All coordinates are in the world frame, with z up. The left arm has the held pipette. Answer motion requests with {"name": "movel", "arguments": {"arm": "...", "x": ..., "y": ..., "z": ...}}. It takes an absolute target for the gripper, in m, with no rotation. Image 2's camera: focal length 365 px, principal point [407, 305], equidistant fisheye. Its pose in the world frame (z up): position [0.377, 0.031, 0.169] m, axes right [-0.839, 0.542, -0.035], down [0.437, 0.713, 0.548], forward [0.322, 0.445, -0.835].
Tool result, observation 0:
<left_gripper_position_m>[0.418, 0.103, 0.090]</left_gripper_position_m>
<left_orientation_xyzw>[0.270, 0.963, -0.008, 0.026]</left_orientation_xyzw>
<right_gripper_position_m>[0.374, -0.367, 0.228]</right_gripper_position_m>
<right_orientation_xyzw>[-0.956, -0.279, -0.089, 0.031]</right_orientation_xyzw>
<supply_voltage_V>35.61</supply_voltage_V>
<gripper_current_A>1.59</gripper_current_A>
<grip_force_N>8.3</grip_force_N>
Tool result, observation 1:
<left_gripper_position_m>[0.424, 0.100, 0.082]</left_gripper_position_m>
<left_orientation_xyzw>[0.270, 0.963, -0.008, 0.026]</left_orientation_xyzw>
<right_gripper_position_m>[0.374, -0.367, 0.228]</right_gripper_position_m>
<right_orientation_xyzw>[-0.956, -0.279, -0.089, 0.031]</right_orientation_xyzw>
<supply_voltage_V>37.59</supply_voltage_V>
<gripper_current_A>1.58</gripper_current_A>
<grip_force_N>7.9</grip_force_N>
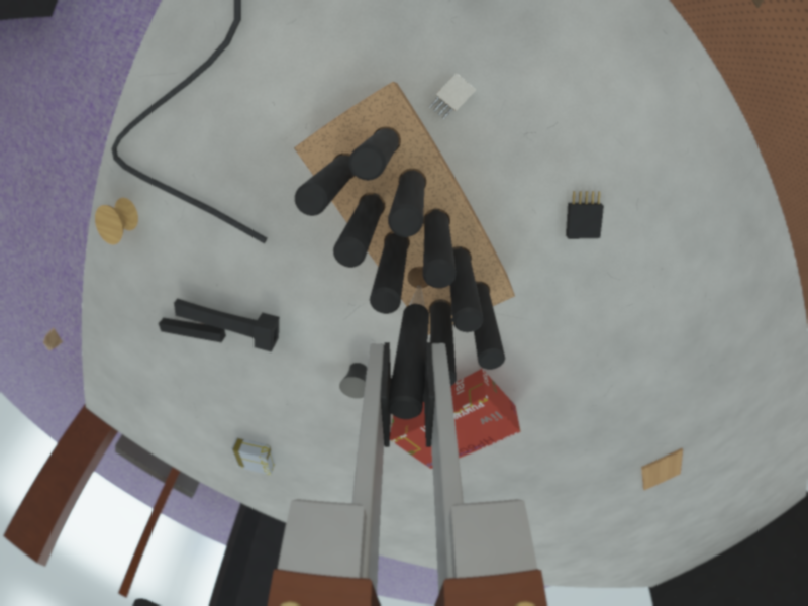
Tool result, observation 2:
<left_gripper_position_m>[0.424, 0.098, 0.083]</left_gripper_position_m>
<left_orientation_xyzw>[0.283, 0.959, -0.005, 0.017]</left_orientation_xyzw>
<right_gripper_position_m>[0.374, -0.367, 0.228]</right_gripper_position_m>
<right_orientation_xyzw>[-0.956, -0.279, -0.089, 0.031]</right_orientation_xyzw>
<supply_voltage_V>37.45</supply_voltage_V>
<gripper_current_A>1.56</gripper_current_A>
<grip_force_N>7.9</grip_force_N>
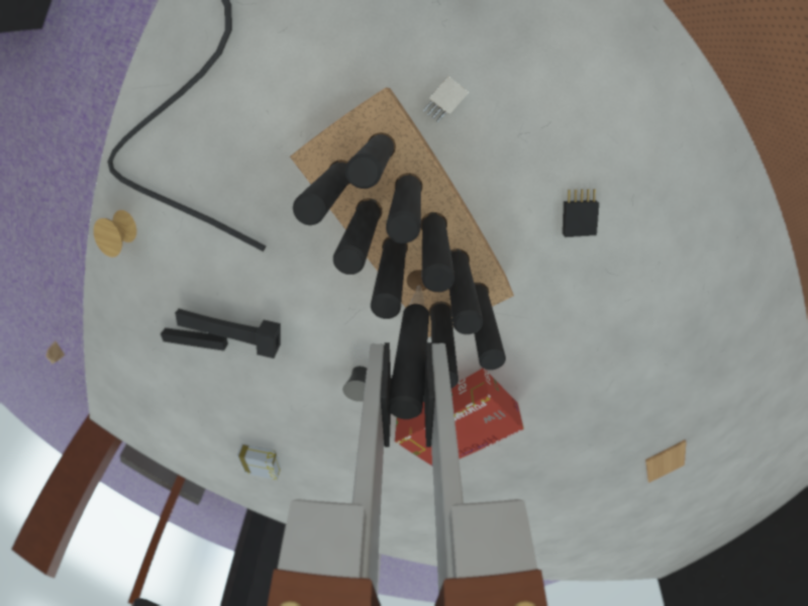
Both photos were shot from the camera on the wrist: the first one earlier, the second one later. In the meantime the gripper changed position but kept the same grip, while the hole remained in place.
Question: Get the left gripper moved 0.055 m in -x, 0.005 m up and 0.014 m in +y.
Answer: {"name": "movel", "arguments": {"arm": "left", "x": 0.369, "y": 0.112, "z": 0.088}}

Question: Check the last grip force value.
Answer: 7.9 N
